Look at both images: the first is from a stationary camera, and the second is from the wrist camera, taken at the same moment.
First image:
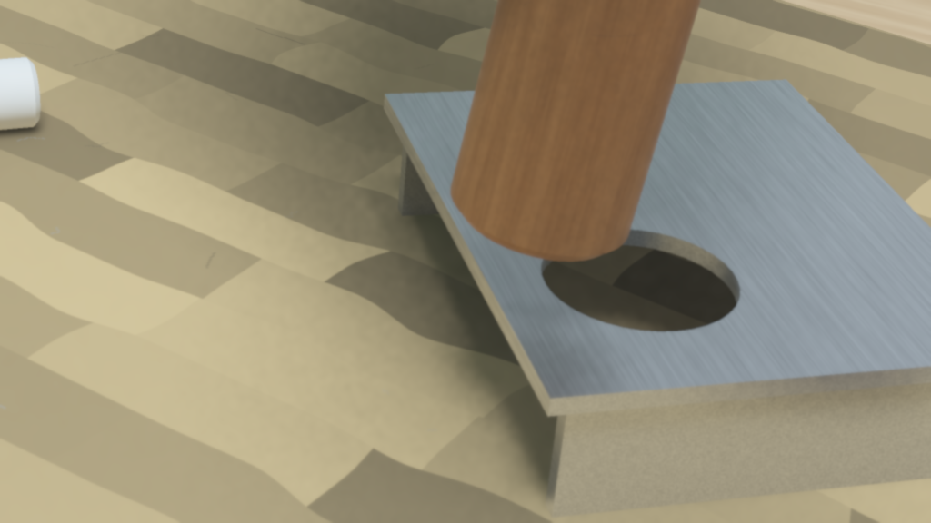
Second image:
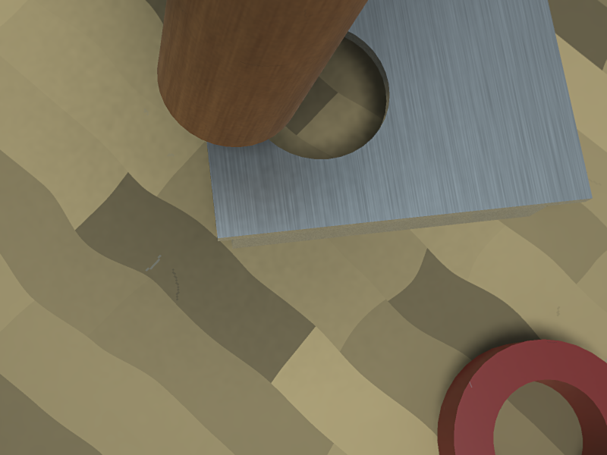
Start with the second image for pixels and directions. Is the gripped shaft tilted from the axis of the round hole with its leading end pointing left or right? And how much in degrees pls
8 degrees left

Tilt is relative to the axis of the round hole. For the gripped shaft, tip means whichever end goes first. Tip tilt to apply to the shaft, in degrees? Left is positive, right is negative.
-8°

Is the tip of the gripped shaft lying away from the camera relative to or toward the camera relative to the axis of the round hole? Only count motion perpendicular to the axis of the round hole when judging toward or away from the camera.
toward

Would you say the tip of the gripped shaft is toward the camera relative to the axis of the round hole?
yes

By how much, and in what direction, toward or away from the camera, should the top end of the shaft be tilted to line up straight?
2° toward the camera

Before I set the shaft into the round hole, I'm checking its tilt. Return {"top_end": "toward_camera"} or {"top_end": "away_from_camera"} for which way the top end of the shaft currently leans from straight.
{"top_end": "away_from_camera"}

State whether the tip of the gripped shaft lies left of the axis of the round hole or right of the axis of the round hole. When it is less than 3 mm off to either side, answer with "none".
left

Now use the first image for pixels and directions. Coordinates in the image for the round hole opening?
[640, 277]

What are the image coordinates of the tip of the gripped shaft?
[536, 221]

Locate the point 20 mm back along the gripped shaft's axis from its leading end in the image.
[571, 95]

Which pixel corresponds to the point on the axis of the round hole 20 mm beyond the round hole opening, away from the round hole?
[659, 159]

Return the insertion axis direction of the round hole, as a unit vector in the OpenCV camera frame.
[-0.09, 0.86, 0.50]

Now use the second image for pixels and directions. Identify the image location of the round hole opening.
[317, 89]

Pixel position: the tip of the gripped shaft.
[228, 83]

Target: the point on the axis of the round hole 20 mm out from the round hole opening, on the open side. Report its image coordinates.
[333, 43]

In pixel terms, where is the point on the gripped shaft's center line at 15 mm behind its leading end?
[243, 45]

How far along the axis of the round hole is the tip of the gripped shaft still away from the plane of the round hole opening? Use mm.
12 mm

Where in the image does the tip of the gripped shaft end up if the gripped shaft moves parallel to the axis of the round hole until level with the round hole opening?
[227, 109]

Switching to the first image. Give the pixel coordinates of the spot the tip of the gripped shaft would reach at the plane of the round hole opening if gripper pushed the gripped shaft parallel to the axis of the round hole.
[527, 295]

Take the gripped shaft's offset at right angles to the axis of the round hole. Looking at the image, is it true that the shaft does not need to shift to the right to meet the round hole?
No

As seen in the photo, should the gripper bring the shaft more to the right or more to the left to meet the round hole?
It should bring it more to the right.
